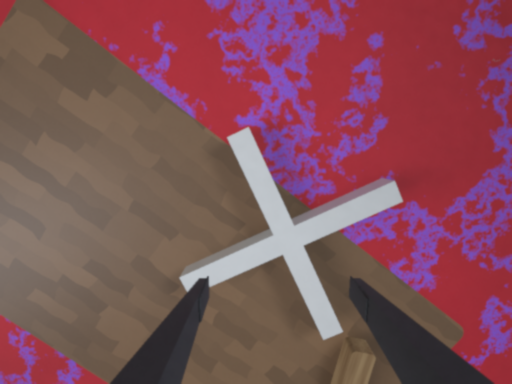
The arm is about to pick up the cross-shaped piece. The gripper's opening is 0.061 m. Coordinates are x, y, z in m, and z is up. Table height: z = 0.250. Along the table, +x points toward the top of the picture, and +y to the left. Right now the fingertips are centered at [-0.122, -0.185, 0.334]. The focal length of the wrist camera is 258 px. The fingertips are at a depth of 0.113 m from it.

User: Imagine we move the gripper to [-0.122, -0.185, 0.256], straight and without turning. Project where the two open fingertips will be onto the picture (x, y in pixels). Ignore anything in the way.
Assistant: [228, 231] and [311, 231]

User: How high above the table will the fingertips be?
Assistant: 0.006 m

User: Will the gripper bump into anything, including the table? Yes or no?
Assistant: Yes
